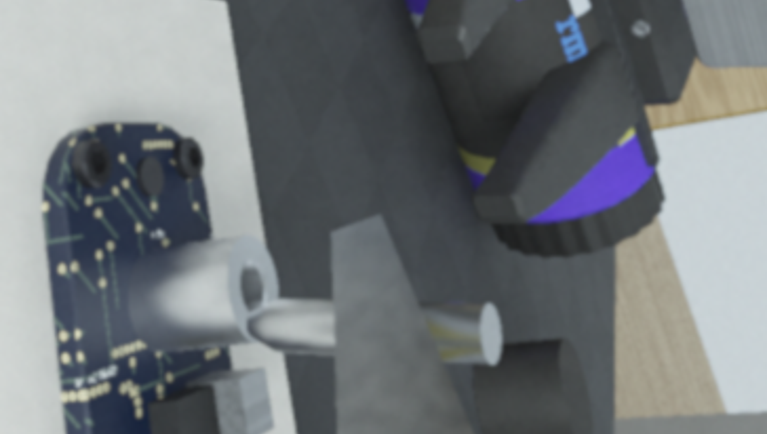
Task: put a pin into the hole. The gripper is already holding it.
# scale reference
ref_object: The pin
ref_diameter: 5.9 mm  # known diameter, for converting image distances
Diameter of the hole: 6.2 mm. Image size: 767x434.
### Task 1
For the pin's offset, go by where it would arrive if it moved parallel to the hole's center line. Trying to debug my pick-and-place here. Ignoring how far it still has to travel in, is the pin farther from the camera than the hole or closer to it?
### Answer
Closer
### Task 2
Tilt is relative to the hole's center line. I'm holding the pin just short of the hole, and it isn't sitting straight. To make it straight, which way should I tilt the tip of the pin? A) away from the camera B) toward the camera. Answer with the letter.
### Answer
B
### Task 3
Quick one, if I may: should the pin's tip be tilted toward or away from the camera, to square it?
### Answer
Toward
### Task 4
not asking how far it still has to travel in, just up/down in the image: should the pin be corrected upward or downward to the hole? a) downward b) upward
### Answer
b
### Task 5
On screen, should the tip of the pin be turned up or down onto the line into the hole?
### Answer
down
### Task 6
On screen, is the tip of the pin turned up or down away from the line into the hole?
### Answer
up
